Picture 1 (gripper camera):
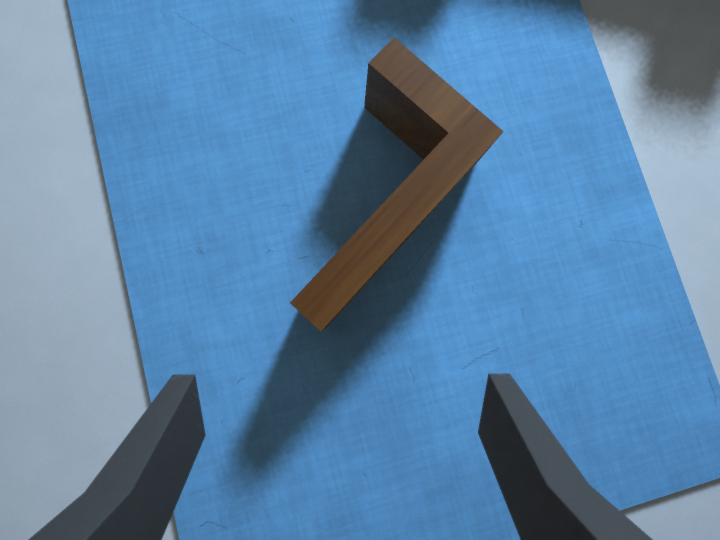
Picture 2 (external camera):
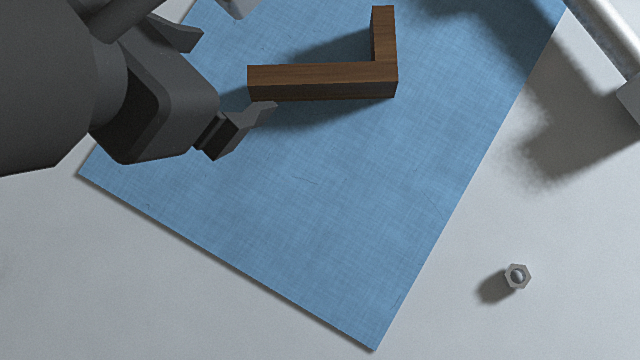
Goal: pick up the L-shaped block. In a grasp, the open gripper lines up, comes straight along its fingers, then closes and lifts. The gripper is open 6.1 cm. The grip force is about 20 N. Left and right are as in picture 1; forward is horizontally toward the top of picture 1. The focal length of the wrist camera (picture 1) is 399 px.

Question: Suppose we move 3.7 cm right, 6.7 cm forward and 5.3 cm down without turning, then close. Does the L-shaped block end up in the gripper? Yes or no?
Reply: No

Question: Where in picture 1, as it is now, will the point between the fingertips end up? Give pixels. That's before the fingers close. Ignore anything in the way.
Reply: [445, 189]
